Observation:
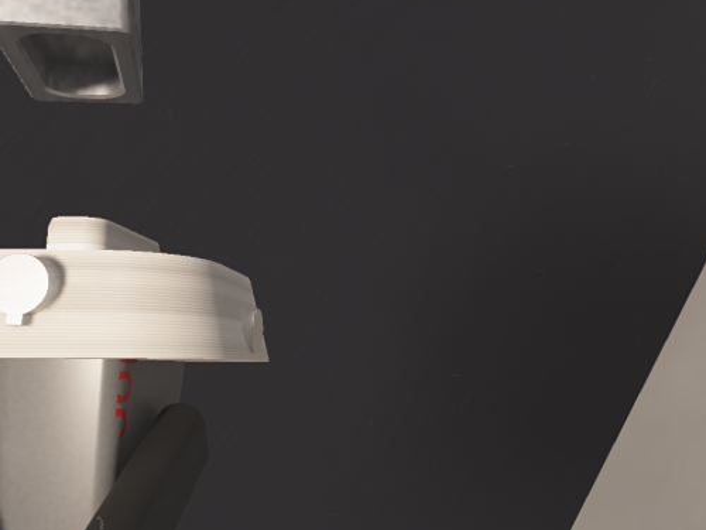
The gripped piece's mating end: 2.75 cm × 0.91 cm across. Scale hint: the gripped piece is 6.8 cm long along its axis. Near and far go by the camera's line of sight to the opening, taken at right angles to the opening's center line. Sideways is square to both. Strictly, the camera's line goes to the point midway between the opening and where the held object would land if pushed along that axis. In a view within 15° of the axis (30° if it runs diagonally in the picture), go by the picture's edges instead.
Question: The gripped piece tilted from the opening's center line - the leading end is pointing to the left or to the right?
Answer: right
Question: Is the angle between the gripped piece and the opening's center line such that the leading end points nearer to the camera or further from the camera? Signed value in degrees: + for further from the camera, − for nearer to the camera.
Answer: 1
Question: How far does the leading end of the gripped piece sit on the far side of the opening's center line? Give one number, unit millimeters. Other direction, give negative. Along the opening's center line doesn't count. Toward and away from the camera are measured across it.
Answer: -3
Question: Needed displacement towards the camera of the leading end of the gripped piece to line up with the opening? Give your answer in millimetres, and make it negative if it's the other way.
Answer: -3
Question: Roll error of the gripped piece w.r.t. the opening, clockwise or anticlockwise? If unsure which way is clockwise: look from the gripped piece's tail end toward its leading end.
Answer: anticlockwise
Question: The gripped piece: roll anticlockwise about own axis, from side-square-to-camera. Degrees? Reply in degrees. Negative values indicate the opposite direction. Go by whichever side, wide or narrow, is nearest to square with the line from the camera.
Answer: 23
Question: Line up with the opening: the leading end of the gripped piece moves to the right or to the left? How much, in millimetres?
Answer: left, 5 mm
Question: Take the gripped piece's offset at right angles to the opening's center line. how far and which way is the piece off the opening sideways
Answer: 5 mm right
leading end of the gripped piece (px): (109, 232)
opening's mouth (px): (76, 70)
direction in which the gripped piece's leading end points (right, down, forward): [0.00, -0.99, 0.15]
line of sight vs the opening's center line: 71°
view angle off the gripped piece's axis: 81°
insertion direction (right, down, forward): [-0.07, -0.99, 0.09]
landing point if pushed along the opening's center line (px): (105, 66)
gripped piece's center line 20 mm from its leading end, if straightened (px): (113, 352)
